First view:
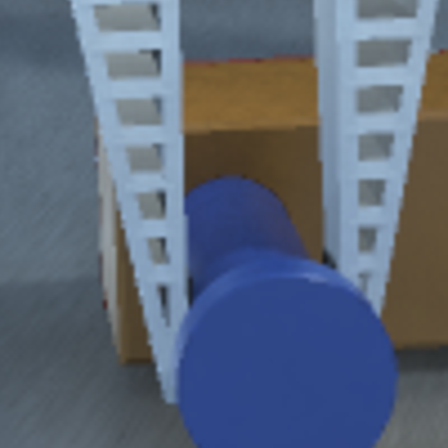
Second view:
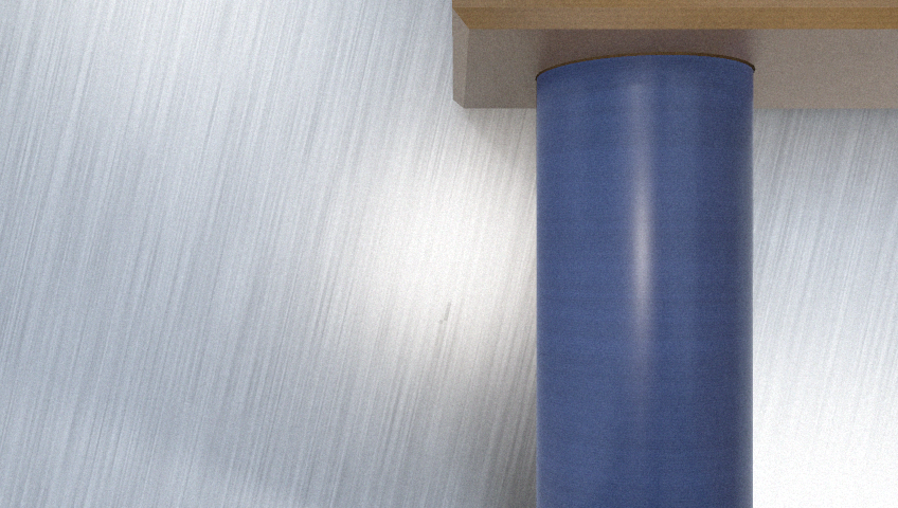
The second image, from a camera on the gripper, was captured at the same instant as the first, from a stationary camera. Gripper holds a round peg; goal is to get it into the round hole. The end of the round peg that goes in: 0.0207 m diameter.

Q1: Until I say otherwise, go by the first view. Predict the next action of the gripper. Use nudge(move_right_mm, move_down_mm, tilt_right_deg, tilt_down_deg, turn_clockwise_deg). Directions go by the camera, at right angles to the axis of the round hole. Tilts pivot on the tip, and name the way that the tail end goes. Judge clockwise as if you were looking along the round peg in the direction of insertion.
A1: nudge(0.0, 0.0, 0, 0, 0)
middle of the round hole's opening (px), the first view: (229, 239)
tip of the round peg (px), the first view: (229, 239)
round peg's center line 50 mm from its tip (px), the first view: (256, 305)
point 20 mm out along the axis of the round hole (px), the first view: (240, 263)
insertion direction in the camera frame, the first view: [-0.14, -0.08, 0.99]
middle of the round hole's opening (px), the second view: (642, 76)
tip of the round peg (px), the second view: (642, 78)
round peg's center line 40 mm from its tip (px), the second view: (641, 484)
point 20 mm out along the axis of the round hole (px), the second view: (642, 279)
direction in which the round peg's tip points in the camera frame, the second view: [0.00, -1.00, -0.01]
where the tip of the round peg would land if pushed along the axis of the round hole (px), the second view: (642, 76)
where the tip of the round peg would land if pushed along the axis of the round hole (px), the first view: (229, 239)
